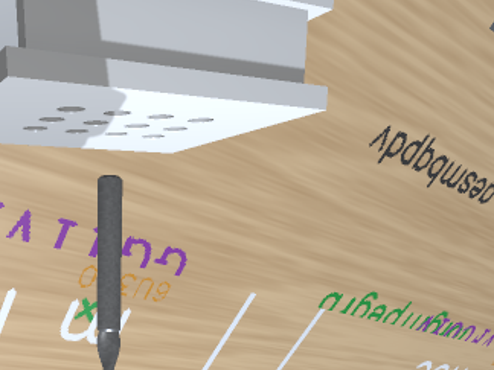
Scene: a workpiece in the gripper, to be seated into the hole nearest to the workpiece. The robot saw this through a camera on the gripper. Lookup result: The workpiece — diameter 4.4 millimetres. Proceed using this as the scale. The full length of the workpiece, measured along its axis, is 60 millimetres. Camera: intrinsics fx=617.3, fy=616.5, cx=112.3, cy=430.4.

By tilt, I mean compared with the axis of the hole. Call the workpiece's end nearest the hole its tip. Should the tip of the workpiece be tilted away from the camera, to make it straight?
No
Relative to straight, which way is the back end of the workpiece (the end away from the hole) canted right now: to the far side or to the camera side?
Camera side
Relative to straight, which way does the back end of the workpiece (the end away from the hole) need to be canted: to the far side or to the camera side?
Far side
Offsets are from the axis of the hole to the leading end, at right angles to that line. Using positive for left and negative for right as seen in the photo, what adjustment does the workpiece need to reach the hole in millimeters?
-1.4 mm
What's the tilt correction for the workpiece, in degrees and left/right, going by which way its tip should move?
2° left
